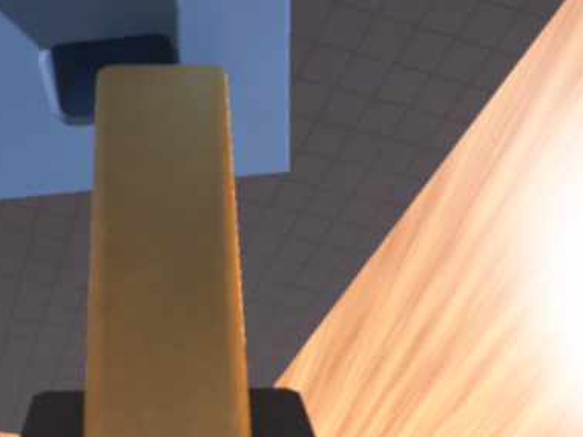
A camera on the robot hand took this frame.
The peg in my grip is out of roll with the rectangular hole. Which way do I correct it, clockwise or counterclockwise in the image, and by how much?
Counterclockwise, by 6.3°.

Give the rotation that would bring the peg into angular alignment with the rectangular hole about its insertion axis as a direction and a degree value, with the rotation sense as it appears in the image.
anticlockwise 6.3 deg

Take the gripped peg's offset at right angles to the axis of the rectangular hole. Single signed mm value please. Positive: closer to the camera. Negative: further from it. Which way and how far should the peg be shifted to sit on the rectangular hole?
-1

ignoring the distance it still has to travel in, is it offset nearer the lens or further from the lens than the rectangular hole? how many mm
nearer the lens, 1 mm

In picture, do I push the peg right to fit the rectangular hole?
No

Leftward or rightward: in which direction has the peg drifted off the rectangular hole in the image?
Rightward
